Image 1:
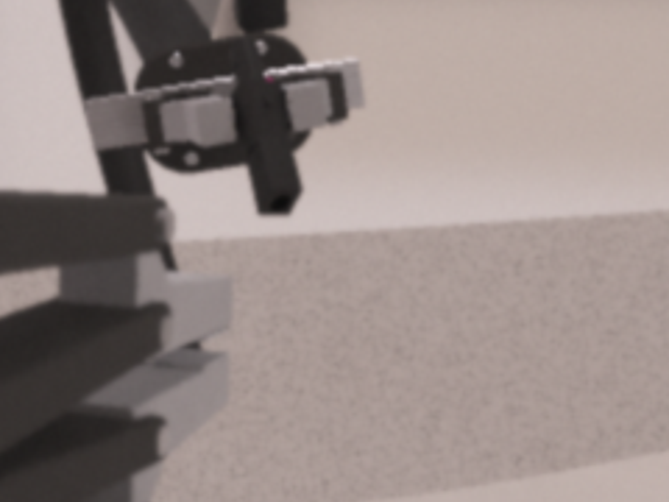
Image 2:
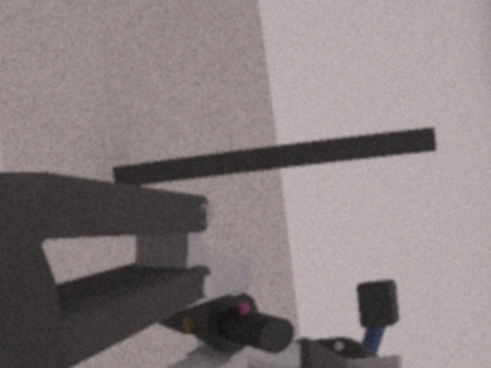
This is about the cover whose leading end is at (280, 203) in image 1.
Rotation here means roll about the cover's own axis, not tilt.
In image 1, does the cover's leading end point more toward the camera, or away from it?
Toward
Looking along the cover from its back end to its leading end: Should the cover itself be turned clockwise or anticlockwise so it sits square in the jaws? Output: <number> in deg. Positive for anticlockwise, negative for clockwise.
-18
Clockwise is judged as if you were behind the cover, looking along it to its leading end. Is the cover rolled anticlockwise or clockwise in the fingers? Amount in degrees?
Anticlockwise, 18 degrees
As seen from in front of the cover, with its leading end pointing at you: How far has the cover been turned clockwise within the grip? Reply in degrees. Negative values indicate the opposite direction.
18
